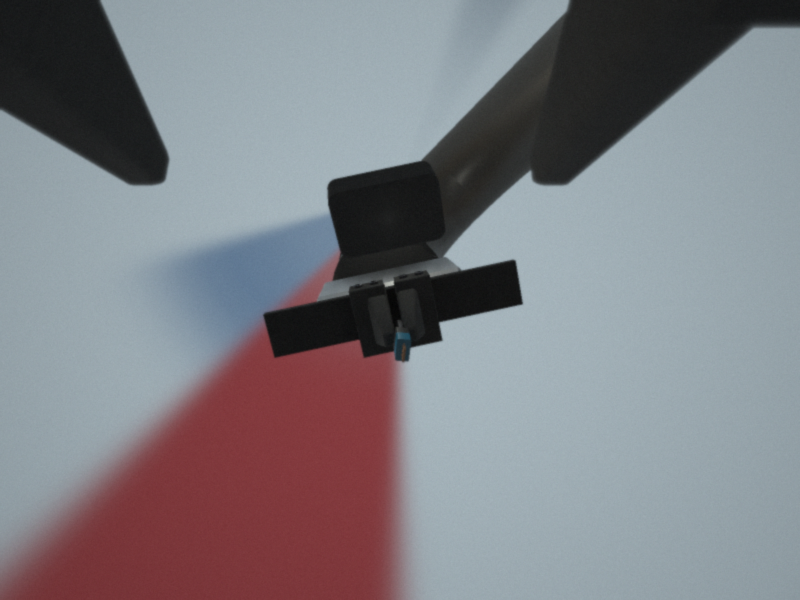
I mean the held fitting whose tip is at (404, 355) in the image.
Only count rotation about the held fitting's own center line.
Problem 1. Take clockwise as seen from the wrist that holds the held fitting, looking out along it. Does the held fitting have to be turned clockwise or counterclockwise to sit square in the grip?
clockwise
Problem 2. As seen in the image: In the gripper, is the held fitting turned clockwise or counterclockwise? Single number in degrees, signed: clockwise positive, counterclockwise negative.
18.0
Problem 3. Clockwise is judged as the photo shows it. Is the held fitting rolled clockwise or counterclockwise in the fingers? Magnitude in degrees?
clockwise, 18.0°
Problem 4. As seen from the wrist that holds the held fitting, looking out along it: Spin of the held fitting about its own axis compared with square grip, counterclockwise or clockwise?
counterclockwise
